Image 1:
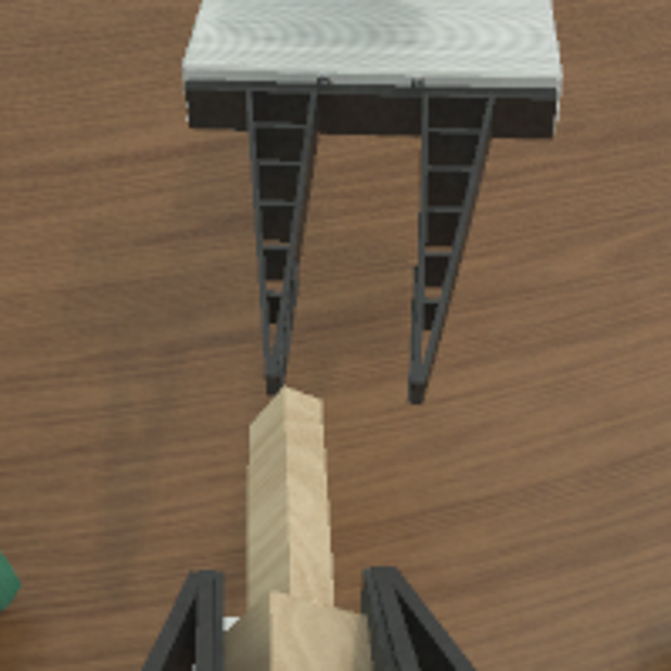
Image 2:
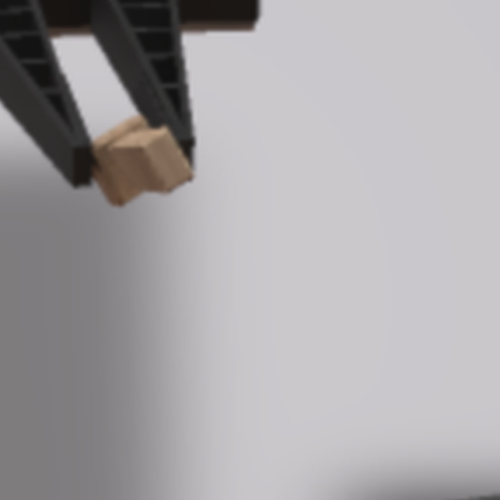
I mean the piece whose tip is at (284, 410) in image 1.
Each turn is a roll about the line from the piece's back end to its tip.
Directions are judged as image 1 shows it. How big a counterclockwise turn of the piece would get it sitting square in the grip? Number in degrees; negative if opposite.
29
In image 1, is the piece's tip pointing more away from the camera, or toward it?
Away
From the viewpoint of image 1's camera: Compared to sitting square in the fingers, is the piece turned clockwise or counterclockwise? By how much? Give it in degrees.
Clockwise, 29 degrees
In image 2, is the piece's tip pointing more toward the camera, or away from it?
Toward
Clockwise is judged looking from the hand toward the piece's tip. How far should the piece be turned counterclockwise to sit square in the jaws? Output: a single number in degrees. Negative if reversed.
29
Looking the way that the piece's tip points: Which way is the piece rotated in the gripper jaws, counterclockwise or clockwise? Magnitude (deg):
Clockwise, 29 degrees
